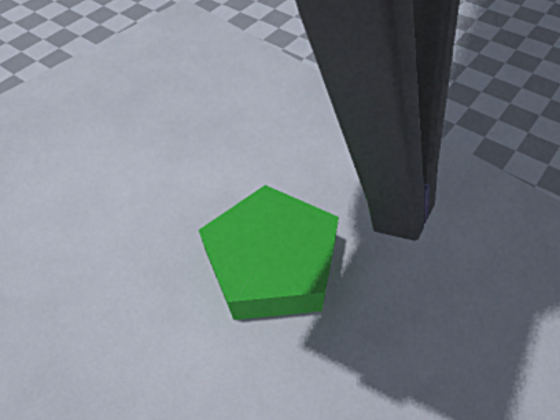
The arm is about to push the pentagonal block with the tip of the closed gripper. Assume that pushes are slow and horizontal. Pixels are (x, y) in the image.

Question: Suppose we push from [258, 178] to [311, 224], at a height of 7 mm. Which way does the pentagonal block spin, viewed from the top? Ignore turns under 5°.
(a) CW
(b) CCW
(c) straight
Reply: a
